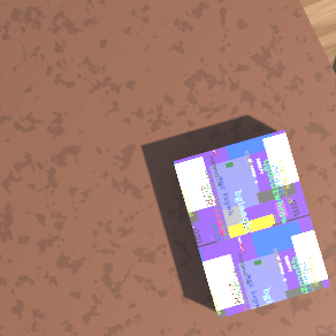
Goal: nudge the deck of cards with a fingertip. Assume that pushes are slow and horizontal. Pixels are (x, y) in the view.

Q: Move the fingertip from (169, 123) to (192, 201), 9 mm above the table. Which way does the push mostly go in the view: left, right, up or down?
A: down

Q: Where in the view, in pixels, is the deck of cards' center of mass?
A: (250, 223)

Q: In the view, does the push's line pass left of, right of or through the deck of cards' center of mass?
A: Left of it

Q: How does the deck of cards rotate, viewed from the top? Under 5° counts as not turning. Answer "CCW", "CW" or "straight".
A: CCW
